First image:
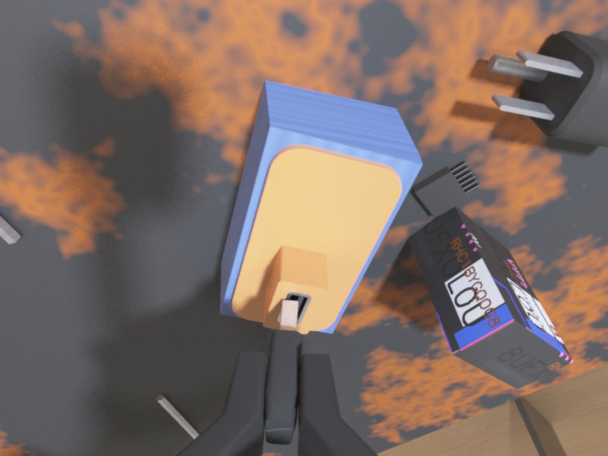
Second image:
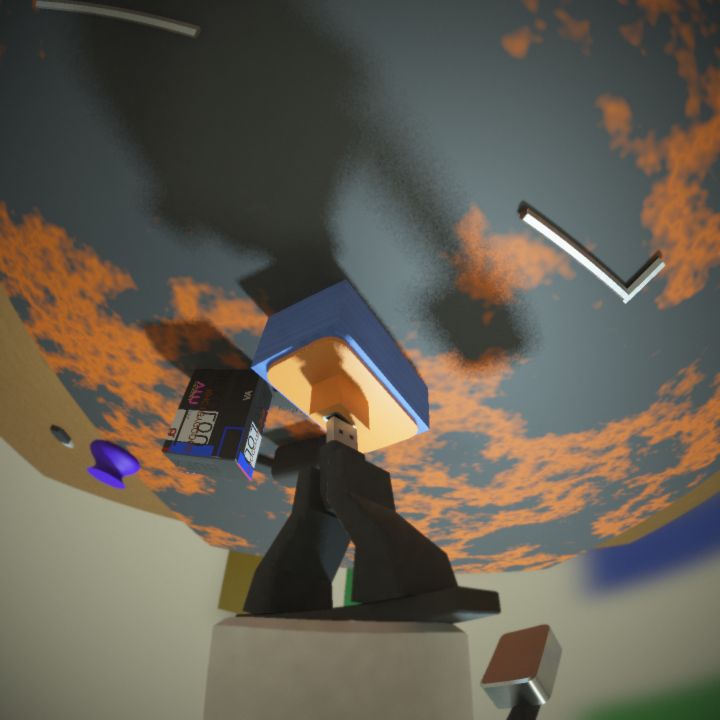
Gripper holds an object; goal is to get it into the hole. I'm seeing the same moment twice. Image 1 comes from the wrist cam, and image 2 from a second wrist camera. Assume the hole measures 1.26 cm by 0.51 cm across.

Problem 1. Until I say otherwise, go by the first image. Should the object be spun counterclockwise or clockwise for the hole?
Clockwise

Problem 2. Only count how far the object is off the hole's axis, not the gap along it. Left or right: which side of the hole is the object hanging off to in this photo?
left

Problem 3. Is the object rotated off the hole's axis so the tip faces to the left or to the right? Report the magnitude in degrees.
3 deg right

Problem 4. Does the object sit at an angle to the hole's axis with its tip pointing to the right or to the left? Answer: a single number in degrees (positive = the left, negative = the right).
-3
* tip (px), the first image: (289, 313)
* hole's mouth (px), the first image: (294, 309)
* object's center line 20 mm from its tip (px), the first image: (284, 373)
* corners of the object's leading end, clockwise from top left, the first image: (282, 299), (298, 300), (296, 326), (281, 325)
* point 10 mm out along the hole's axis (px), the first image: (293, 337)
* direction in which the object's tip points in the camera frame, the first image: [0.05, -0.65, 0.76]
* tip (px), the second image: (341, 425)
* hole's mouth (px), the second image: (340, 423)
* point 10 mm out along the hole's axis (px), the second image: (339, 445)
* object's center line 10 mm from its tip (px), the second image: (342, 446)
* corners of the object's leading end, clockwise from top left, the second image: (325, 421), (333, 415), (357, 428), (349, 433)
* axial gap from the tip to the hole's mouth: 1 mm
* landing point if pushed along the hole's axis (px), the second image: (341, 422)
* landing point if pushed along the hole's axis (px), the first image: (289, 309)
